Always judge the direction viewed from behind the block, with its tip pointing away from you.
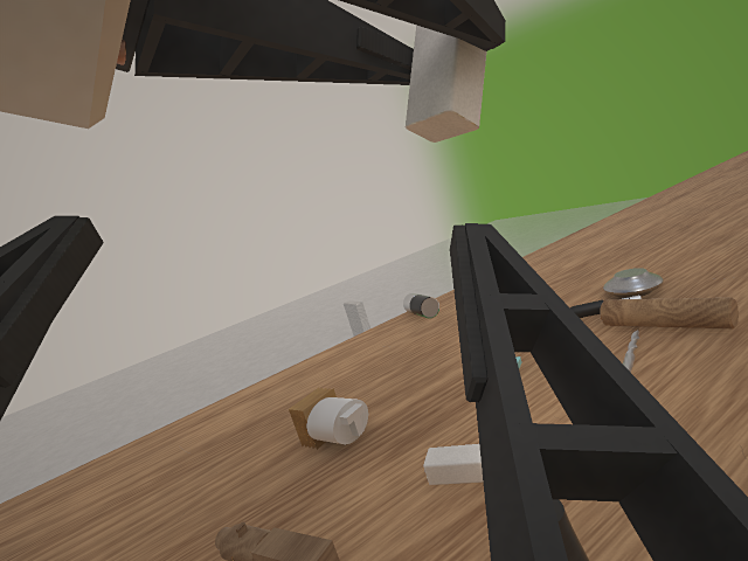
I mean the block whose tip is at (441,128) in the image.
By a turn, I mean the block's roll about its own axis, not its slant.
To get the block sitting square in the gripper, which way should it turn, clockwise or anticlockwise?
clockwise
